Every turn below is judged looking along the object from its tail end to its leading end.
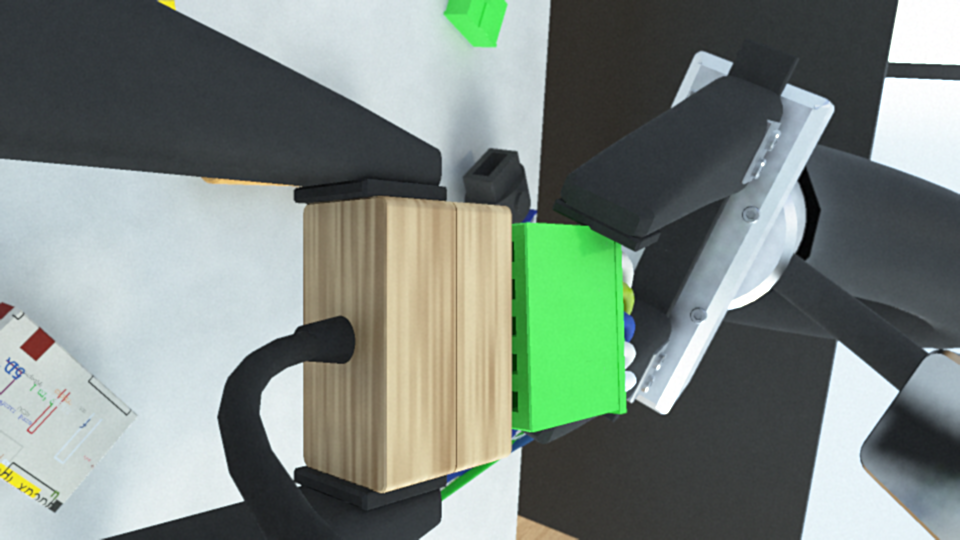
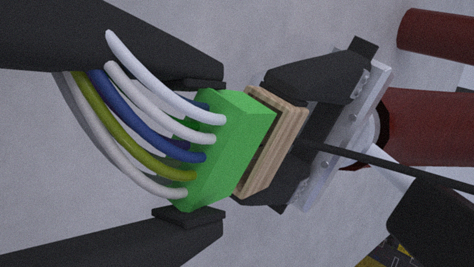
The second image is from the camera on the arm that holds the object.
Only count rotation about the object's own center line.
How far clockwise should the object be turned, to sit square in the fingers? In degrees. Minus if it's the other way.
-31
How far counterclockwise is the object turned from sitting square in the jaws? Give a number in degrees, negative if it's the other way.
-31
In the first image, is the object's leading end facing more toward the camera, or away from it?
toward
